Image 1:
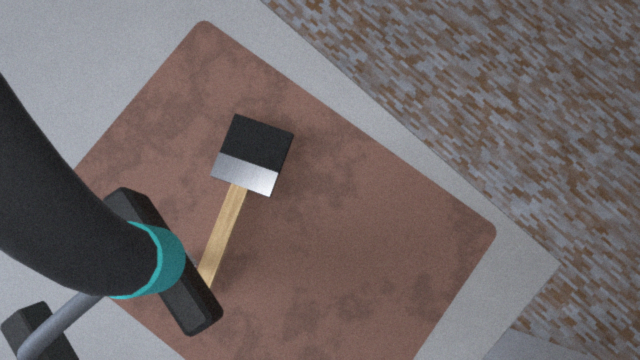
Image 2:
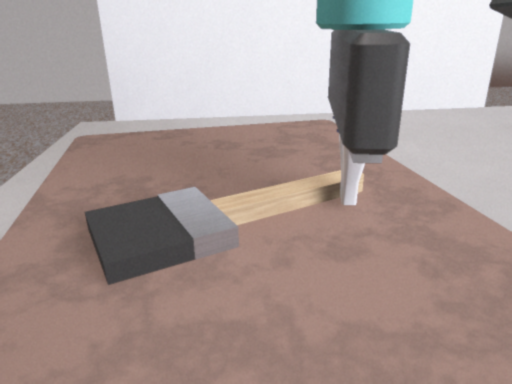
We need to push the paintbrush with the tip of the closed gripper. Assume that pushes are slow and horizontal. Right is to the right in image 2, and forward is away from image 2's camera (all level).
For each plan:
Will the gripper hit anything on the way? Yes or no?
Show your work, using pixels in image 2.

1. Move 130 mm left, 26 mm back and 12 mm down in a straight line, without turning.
Path of the gripper's tip: (347, 199) to (148, 237)
Height above the table: 4 mm to -8 mm
After 7 mm, a finger hits the paintbrush at (331, 159).
Answer: Yes
